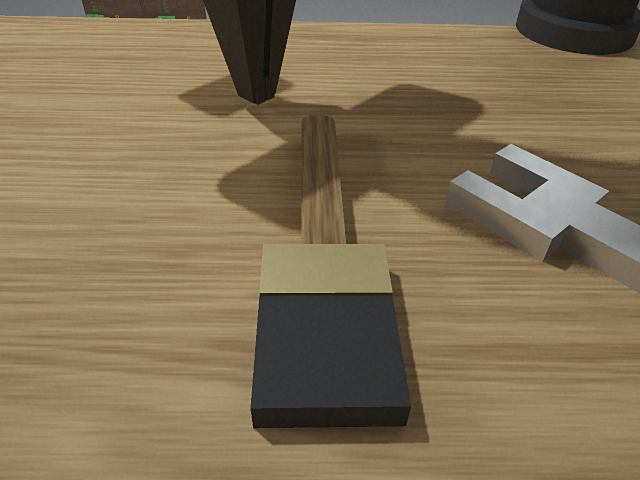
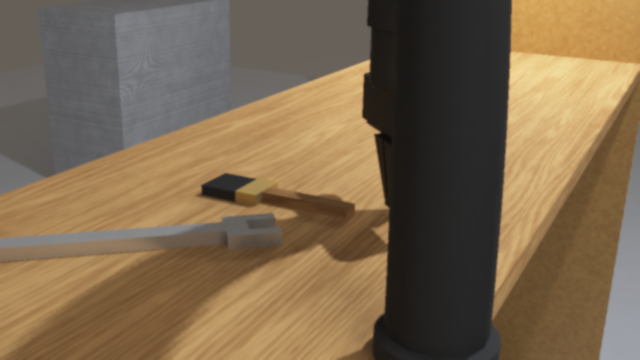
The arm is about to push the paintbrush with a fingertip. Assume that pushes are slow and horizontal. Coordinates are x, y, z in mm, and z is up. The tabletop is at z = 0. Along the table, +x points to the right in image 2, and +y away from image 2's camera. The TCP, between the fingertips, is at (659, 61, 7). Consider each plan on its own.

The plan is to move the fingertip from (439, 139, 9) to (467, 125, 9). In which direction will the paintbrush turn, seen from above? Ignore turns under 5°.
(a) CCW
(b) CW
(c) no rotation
c

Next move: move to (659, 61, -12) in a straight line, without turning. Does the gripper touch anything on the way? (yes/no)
yes

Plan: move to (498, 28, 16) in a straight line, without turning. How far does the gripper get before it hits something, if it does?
About 36 mm

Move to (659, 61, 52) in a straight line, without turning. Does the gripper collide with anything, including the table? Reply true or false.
false

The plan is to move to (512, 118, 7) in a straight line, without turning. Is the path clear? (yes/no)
no
